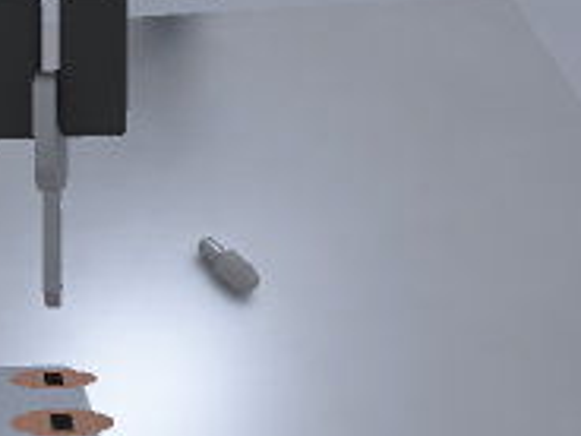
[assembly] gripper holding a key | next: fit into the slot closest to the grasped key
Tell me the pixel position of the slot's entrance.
[53, 378]

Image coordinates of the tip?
[53, 306]

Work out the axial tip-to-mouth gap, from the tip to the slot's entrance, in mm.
11 mm

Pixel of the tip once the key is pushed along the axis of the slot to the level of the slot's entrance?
[54, 368]

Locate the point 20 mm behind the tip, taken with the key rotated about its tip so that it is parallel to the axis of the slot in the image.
[52, 188]

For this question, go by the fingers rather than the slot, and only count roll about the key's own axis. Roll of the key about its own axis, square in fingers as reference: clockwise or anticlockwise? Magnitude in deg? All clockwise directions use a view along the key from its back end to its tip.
Can't tell exactly from this view: probably between 8 degrees clockwise and 23 degrees anticlockwise. A closer look or another angle would help.

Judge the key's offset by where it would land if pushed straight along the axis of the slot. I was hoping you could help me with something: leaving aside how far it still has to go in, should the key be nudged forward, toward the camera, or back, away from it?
forward

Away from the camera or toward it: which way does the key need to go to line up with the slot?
toward

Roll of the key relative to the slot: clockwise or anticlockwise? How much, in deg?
Hard to tell from this view: probably between 28 degrees clockwise and 2 degrees anticlockwise. I'd look again from closer, or from another side.

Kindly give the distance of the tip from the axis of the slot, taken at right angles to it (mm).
8 mm
